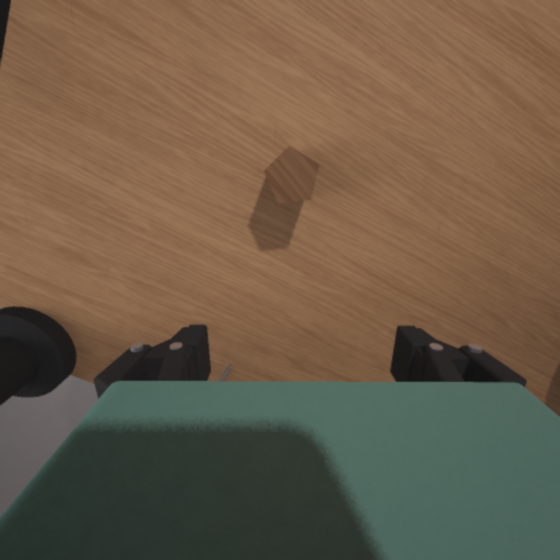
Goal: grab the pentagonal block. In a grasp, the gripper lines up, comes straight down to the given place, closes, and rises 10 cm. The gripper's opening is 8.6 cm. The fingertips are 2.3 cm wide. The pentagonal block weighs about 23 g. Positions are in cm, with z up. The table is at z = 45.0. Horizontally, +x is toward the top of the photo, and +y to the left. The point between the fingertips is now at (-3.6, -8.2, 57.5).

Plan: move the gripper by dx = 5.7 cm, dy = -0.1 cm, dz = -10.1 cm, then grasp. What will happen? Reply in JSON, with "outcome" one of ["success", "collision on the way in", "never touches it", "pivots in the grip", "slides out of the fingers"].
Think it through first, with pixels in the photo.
Open fingertips: (237, 205) and (353, 206)
Their height above the table: 2.4 cm
Way in: clear.
The fingers overlap it by 2.1 cm from their tips.
Width at the pads: 2.6 cm
Once gripped, the pads press on it about 20° from head-on.
Weight: about 23 g
Center of mass: (291, 177), 1.3 cm horizontally from the middle of where it's gripped
The pads can hold that.
Answer: {"outcome": "success"}

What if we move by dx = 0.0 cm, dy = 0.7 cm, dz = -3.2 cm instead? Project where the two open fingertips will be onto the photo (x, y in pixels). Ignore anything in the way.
(211, 317) and (360, 318)

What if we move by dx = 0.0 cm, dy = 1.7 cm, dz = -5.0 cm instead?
(201, 304) and (336, 305)

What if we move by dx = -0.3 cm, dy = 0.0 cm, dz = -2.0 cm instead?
(218, 333) and (378, 333)

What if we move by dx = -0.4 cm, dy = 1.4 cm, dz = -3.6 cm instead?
(199, 320) and (345, 321)
